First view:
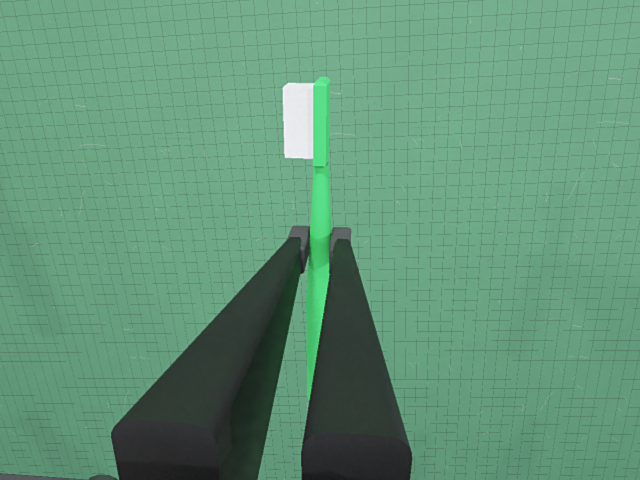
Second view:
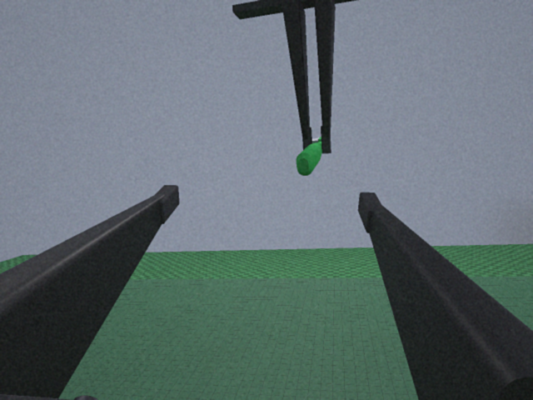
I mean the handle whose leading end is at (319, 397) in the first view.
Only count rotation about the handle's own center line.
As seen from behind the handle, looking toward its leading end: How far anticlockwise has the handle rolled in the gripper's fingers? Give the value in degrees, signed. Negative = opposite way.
-2
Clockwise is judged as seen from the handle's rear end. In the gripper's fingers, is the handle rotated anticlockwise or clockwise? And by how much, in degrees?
Clockwise, 2 deg
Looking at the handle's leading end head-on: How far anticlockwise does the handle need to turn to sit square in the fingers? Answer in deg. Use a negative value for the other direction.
-2
